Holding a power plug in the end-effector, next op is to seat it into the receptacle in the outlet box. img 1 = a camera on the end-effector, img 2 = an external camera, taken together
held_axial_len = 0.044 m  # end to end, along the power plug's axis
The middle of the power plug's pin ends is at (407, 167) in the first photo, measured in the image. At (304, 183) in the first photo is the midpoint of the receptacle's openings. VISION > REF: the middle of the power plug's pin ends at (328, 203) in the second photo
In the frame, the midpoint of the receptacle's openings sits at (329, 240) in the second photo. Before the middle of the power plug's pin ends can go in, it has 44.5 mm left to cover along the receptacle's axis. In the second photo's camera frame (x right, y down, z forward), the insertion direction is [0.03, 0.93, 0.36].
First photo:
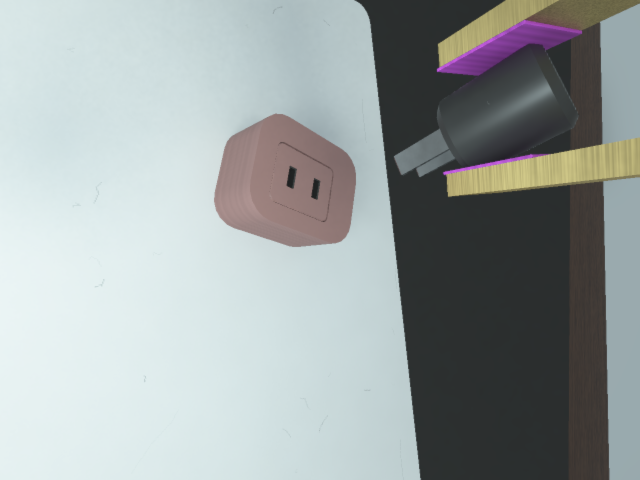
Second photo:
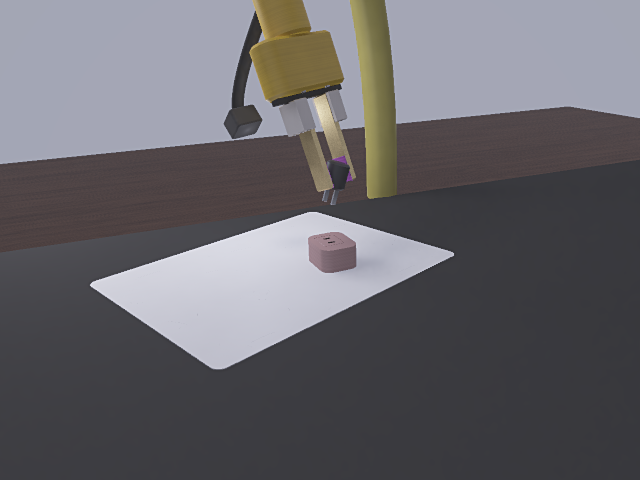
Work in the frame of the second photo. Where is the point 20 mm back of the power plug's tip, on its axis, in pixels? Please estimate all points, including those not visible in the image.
(333, 184)
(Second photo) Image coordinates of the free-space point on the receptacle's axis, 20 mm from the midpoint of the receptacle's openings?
(328, 223)
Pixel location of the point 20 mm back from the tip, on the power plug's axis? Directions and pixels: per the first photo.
(467, 133)
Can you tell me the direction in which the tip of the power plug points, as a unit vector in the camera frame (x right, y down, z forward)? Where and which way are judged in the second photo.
[-0.25, 0.94, 0.24]
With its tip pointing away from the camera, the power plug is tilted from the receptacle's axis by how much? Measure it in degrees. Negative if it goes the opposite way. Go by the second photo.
-7
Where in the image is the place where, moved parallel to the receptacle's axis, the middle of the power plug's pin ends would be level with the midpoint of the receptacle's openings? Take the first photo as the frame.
(312, 191)
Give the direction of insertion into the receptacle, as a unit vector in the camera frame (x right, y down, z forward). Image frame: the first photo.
[-0.68, 0.08, 0.73]
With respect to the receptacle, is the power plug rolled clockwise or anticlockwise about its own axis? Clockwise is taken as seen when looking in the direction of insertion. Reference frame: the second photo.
anticlockwise
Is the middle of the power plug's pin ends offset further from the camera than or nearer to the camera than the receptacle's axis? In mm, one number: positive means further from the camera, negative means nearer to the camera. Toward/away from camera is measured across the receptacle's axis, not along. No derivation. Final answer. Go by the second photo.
-5
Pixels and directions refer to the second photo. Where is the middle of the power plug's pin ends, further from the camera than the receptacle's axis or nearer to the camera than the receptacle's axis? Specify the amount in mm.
nearer, 5 mm
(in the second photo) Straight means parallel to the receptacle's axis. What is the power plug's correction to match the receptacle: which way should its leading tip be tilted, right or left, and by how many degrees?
Right, 17 degrees
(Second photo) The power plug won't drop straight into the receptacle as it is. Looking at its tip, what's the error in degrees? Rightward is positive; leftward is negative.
-17°
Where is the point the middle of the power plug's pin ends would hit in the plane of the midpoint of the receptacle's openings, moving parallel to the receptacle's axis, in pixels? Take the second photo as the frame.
(329, 242)
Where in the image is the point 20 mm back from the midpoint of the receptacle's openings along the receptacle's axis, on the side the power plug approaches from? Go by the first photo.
(341, 173)
